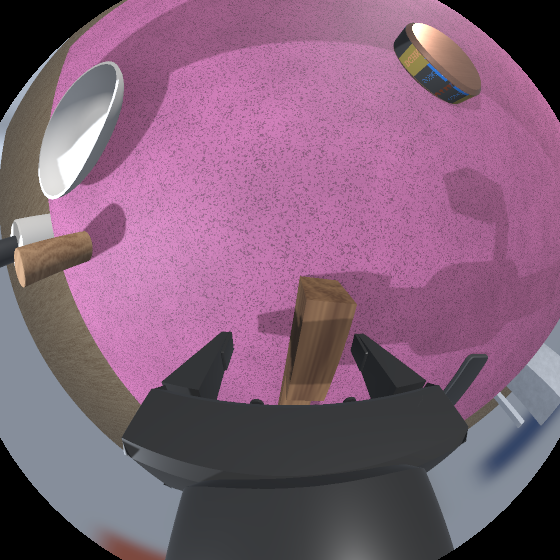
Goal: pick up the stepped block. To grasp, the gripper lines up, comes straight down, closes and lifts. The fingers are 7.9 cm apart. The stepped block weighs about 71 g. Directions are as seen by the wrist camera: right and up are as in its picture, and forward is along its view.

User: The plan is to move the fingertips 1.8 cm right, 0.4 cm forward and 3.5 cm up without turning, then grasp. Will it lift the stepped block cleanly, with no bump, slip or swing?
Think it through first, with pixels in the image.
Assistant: Open fingertips: (260, 286) and (375, 289)
Their height above the table: 0.8 cm
Way in: clear.
The fingers overlap it by 3.2 cm from their tips.
Width at the pads: 2.7 cm
Once gripped, the pads press on it head-on.
Weight: about 71 g
Center of mass: (305, 367), 6.1 cm horizontally from the middle of where it's gripped
The pads can hold that.
Answer: Yes
